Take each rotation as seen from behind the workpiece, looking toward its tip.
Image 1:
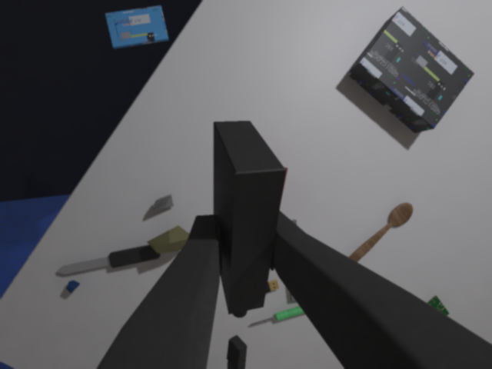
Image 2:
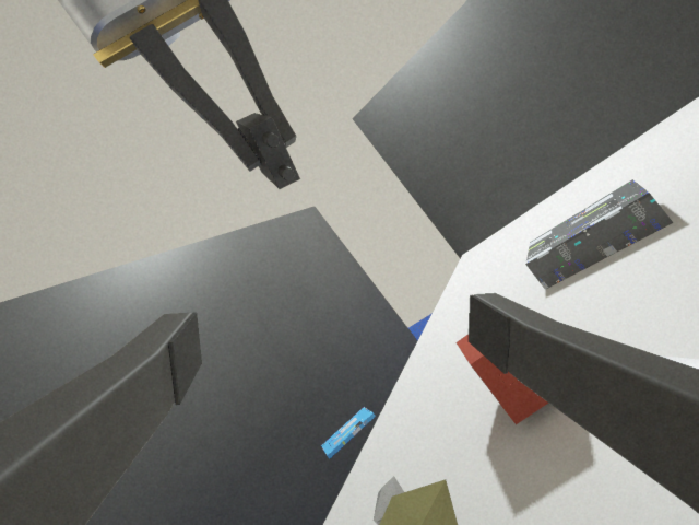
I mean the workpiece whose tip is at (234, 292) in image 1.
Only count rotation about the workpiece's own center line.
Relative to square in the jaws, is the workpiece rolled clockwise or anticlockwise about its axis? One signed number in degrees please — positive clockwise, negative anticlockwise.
-7
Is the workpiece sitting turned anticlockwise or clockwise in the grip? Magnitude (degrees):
7° anticlockwise
